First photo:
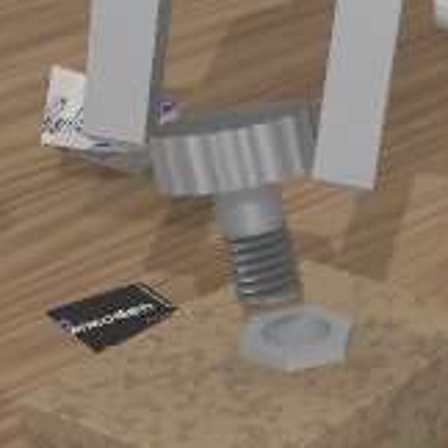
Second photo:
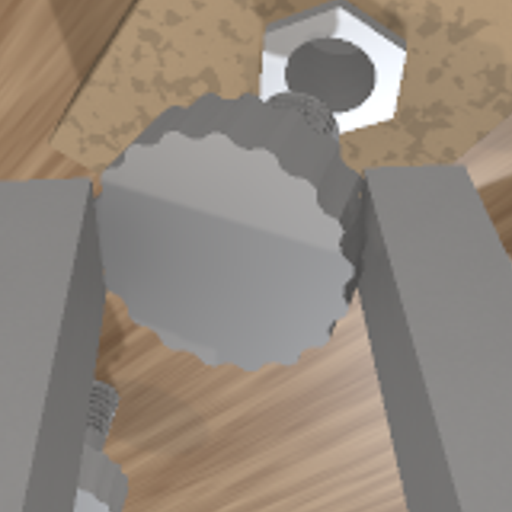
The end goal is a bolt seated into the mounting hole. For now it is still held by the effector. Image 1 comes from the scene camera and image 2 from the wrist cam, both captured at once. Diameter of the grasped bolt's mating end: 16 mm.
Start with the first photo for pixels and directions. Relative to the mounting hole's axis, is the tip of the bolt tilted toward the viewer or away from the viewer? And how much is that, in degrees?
toward, 13 deg
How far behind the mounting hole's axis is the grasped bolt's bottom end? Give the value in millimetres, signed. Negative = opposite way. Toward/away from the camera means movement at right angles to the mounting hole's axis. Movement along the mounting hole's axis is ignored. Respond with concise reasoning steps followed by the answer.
The first photo: tip at [270, 296], mounting hole at [296, 331]
The second photo: tip at [297, 130], mounting hole at [330, 76]
Let g be the gap along the axis, d the offset away from the first photo's camera, and s the offset to the right in the first photo
s ≈ -5.2 mm
In the first photo it looks 8.5 mm out along the axis: 0.89 g + 0.46 d = 8.5
In the second photo it looks 10.2 mm out along the axis: 0.56 g - 0.8 d - 0.22 s = 10.2
Solving: g = 11.3 mm, d = -3.4 mm
So: -3.4
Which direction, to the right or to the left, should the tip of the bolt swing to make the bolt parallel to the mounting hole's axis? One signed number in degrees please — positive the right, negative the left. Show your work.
Tip at [270, 296]
30 mm back along its center line: [241, 171]
If it were straight, that would be at [257, 178]
The difference has a component of 15.1 px to the left
At about 4.46 px/mm, that's 15.1 / 4.46 = 3.4 mm
Its back end leans asin(3.4 / 30) = 7° that way, so its tip points to the right
So: -7
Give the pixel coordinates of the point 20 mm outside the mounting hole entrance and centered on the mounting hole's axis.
[288, 255]
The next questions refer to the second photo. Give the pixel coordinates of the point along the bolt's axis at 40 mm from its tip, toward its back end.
[220, 249]
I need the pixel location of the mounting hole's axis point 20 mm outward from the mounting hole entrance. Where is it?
[318, 144]
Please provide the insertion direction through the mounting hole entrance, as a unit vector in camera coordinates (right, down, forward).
[0.20, -0.64, 0.74]
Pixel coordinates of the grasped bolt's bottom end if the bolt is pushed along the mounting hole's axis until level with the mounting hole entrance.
[304, 93]
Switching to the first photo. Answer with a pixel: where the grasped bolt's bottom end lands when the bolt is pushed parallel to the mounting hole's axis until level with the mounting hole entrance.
[275, 339]
